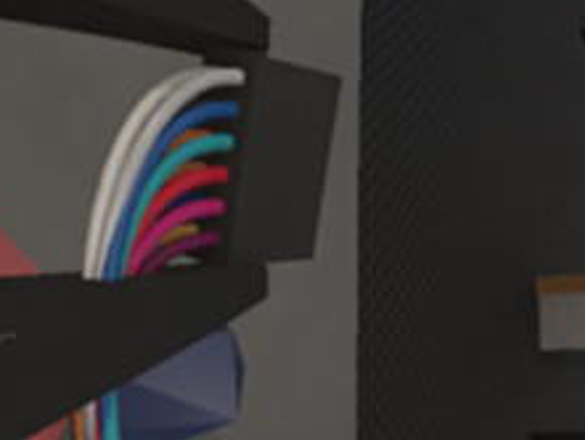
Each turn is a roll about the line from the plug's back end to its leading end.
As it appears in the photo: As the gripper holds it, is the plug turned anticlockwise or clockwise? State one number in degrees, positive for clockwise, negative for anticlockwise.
11
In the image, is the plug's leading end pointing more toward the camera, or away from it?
away
